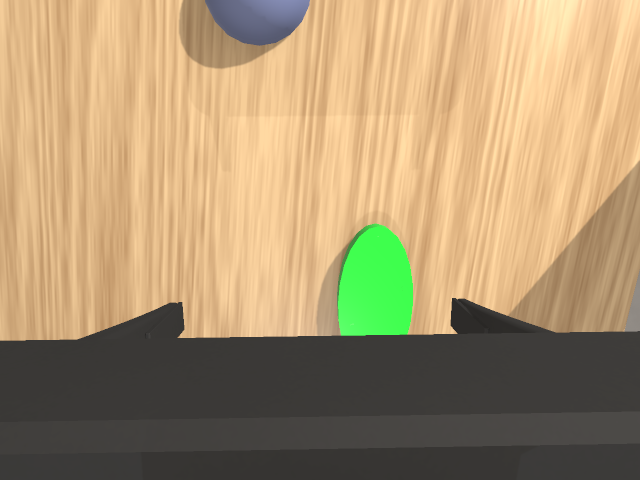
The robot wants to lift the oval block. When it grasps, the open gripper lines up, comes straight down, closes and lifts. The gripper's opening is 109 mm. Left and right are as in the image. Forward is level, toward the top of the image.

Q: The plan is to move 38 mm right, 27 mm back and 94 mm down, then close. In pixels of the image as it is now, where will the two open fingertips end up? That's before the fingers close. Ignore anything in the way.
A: (292, 300) and (455, 298)

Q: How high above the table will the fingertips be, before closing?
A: 6 mm

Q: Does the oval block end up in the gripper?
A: Yes
